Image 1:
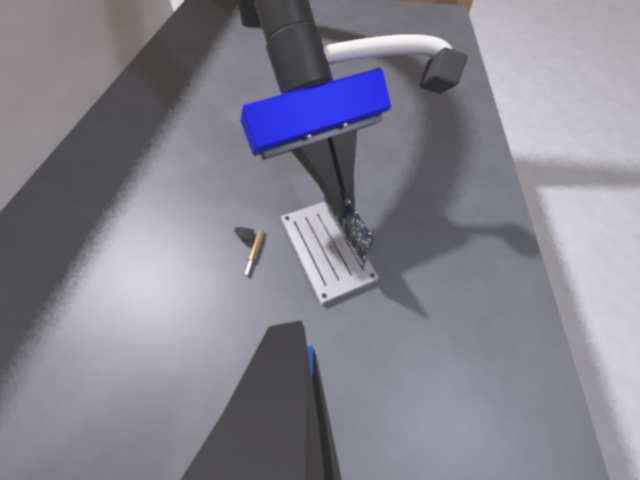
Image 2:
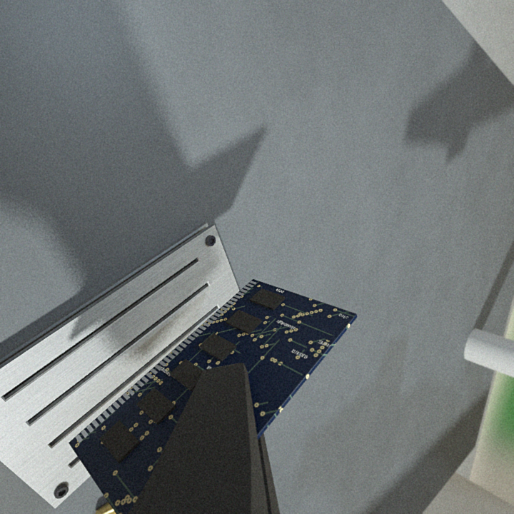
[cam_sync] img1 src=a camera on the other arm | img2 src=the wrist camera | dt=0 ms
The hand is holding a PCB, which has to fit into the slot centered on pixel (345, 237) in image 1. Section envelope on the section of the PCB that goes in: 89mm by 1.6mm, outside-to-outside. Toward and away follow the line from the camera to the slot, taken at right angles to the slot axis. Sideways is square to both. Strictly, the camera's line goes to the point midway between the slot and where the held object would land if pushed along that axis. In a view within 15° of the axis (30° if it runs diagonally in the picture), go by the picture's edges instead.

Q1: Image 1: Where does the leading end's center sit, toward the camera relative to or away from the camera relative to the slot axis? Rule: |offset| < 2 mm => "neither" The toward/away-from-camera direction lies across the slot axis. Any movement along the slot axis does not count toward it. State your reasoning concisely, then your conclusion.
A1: Image 1: leading end at (342, 232), slot at (345, 237)
Image 2: leading end at (176, 348), slot at (115, 318)
Let g be the gap along the axis, d the offset away from image 1's camera, and s the offset to the right in image 1
s ≈ -3.7 mm
In image 1 it looks 5.6 mm out along the axis: 0.55 g + 0.84 d + 0.01 s = 5.6
In image 2 it looks 24.5 mm out along the axis: 0.53 g - 0.64 d - 0.55 s = 24.5
Solving: g = 28.2 mm, d = -11.8 mm
Answer: toward
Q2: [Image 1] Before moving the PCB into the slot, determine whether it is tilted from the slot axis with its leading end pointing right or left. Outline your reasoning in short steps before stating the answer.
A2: Leading end at (342, 232)
50 mm back along its center line: (347, 202)
If it were straight, that would be at (346, 201)
The difference has a component of 1.5 px right
At about 1.11 px/mm, that's 1.5 / 1.11 = 1.4 mm
Its tail end leans asin(1.4 / 50) = 2° that way, so its leading end points left
Answer: left
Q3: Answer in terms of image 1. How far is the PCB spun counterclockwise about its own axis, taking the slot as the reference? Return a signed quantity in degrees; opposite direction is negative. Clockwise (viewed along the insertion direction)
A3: 1
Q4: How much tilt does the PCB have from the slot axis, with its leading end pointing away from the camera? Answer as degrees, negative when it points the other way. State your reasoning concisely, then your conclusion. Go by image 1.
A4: Leading end at (342, 232)
50 mm back along its center line: (347, 202)
If it were straight, that would be at (346, 201)
The difference has a component of 0.4 px toward the camera
At about 0.86 px/mm, that's 0.4 / 0.86 = 0.5 mm
Its tail end leans asin(0.5 / 50) = 1° that way, so its leading end points away from the camera
Answer: 1
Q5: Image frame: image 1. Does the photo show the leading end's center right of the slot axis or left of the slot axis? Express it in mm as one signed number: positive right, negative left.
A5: -3.7
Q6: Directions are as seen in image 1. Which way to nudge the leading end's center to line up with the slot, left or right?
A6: right
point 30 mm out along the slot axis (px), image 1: (347, 222)
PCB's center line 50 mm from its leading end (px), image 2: (270, 410)
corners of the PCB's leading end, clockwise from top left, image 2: (74, 436), (249, 281), (250, 284), (76, 439)
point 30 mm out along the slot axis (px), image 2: (151, 346)
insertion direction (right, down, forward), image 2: [-0.70, -0.21, 0.69]
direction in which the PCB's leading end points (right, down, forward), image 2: [-0.71, -0.19, 0.68]
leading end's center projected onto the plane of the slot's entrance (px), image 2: (140, 323)
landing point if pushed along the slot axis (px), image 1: (340, 246)
